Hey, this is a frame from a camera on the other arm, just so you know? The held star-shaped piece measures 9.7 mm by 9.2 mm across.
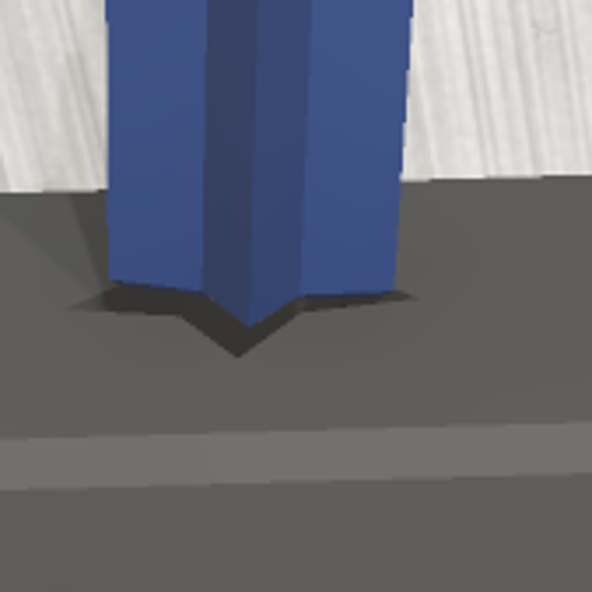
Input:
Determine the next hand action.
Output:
Tilt the held star-shaped piece's rear end 4° left, pivoting on its leading end. Move the held star-shaped piece 0.001 m away from the camera. Then push it straight in.
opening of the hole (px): (242, 281)
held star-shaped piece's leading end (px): (252, 275)
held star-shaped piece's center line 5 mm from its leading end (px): (256, 132)
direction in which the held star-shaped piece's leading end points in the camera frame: [-0.04, 0.81, 0.58]

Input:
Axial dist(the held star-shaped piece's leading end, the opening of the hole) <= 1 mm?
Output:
yes
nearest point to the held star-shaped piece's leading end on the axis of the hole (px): (242, 269)
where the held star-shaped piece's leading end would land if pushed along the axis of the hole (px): (252, 286)
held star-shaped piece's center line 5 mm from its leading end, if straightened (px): (244, 133)
